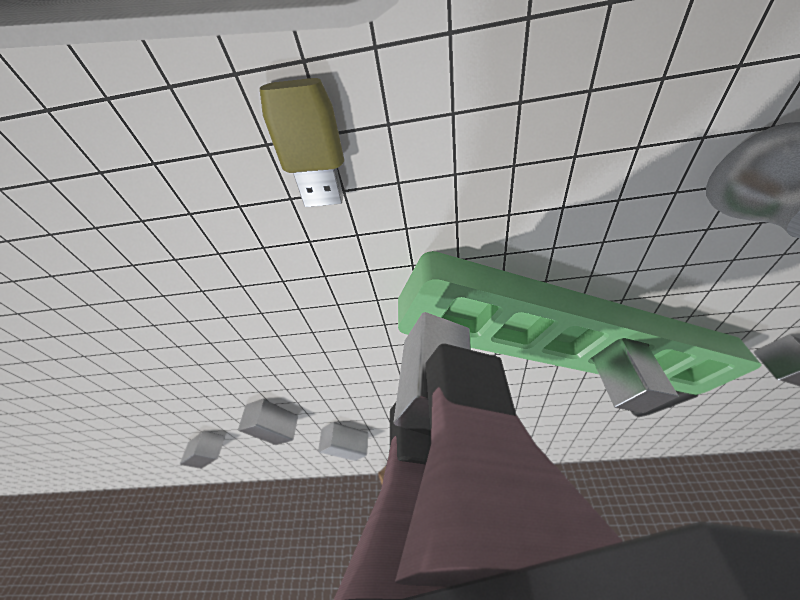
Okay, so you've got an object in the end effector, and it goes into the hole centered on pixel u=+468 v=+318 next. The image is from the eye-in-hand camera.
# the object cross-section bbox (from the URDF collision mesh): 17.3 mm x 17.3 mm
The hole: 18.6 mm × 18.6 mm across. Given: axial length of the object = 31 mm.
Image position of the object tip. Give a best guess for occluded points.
(436, 335)
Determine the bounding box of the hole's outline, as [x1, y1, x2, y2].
[436, 298, 501, 336]
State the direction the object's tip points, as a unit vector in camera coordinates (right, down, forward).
[0.11, -0.65, 0.75]
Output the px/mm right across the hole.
2.6
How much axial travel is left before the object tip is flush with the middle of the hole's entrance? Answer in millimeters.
15.0 mm
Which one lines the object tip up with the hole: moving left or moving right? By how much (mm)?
right, 12.3 mm
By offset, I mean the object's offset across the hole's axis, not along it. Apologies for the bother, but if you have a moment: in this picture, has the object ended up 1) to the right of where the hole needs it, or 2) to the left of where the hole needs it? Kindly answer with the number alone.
2
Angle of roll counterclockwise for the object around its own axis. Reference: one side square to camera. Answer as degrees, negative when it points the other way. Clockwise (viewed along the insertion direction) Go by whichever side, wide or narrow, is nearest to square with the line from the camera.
-24
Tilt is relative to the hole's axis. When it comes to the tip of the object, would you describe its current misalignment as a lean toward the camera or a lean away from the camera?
Away
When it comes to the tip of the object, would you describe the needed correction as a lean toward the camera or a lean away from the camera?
Toward
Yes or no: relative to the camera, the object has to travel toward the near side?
No
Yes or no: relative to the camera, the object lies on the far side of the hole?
No
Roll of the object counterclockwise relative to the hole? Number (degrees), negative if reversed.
-1
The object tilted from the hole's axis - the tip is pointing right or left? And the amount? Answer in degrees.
right, 6 degrees
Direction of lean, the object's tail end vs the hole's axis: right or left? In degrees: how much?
left, 6 degrees
